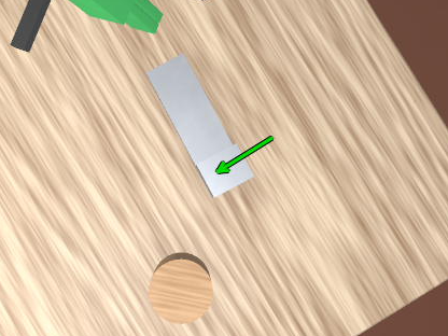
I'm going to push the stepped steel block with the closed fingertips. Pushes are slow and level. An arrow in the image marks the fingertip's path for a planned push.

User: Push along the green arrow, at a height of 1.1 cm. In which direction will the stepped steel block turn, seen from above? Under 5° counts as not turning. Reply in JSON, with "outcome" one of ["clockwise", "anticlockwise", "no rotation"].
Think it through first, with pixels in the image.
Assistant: The push goes from [271, 138] to [218, 171].
In the image, it goes mostly left.
The center of mass is at [206, 141].
The push's line passes below the center of mass.
Pushing left, below the center of mass, turns it clockwise.
Answer: {"outcome": "clockwise"}
